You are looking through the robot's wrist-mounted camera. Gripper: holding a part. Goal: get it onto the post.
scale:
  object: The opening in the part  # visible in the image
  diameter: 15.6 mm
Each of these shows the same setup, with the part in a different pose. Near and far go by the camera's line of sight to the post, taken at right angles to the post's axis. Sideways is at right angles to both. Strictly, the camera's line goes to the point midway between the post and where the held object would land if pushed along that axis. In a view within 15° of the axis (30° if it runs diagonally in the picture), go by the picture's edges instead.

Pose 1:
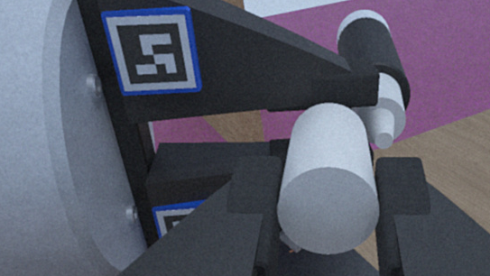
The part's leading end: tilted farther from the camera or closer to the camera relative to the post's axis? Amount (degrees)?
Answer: 4.8° farther
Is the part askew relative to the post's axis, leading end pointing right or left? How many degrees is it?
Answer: 0.6° left

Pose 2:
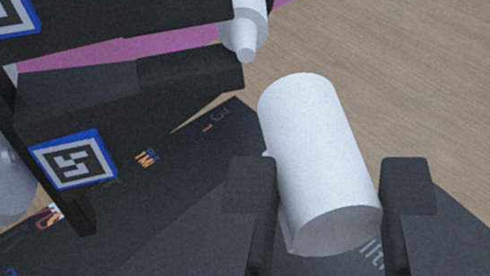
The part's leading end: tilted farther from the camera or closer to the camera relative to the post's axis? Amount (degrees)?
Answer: 4.8° closer
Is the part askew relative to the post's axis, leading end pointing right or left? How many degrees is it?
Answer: 5.1° left

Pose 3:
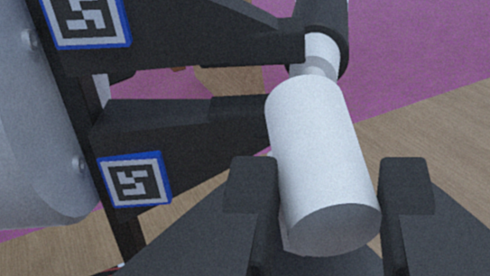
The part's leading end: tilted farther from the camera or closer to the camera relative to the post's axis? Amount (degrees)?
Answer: 14.8° closer
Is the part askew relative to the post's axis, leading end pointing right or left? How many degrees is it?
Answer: 15.4° left

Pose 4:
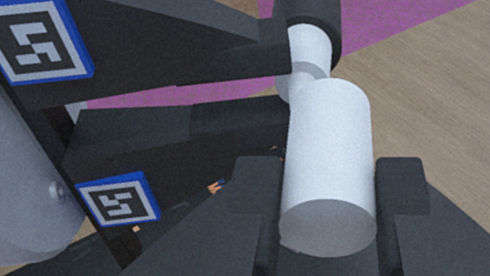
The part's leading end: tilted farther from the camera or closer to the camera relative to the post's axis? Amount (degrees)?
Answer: 1.5° closer
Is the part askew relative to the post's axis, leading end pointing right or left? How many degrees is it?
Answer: 0.9° right

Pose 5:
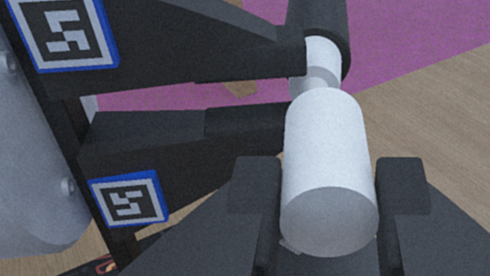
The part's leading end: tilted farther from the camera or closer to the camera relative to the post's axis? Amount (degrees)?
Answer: 0.3° farther
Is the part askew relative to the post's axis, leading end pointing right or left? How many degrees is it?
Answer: 1.7° left

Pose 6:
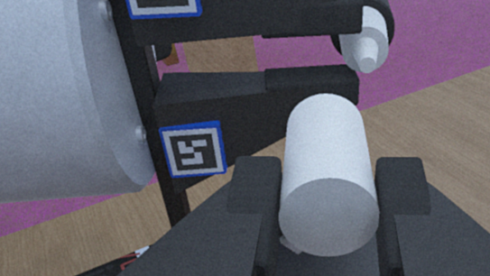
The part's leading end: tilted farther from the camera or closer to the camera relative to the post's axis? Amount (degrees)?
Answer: 1.7° farther
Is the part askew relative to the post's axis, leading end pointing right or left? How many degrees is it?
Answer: 1.9° left

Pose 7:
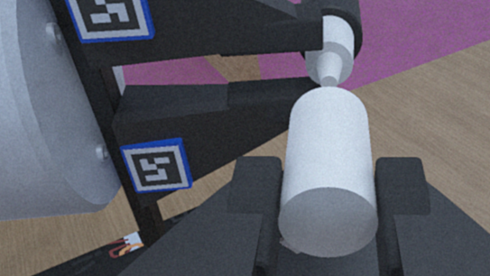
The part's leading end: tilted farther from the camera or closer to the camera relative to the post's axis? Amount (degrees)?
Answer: 0.0°
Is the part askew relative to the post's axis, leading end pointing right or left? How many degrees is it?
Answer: 0.0°

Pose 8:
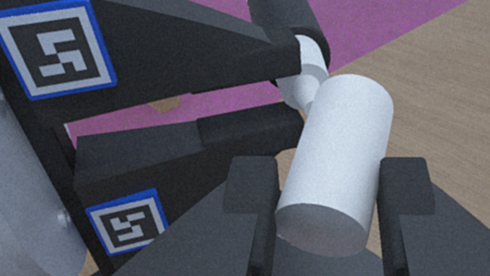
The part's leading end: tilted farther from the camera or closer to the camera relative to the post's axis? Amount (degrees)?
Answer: 4.4° closer
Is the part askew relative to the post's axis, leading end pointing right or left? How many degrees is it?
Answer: 26.7° right
